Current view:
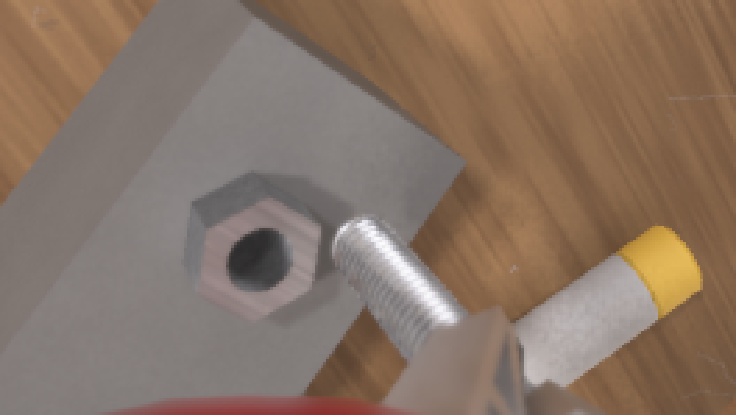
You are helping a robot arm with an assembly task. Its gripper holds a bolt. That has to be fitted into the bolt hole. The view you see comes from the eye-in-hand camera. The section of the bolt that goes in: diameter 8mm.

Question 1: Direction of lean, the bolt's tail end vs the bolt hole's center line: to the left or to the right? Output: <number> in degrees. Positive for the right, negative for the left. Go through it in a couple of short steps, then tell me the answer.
Tip at [361, 244]
20 mm back along its center line: [424, 321]
If it were straight, that would be at [424, 321]
The difference has a component of 0.0 px to the right
At about 9.01 px/mm, that's 0.0 / 9.01 = 0.0 mm
Its tail end leans asin(0.0 / 20) = 0° that way
Answer: 0
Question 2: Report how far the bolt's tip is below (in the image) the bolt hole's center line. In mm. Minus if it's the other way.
-4.2
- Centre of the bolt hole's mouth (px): [260, 260]
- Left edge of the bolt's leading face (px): [331, 250]
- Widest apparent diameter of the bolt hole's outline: 72 px
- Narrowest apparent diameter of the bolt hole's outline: 59 px
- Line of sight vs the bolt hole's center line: 30 degrees
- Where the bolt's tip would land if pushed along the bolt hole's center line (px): [336, 213]
